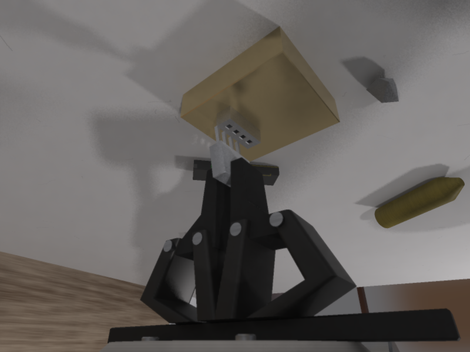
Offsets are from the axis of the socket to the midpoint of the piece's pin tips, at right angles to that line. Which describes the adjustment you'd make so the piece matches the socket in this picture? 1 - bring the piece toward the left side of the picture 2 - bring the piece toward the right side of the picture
2
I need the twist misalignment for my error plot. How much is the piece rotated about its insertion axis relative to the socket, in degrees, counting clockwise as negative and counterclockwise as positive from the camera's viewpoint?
-5°
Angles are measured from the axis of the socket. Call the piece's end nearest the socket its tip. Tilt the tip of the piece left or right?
Right
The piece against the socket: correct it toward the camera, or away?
away
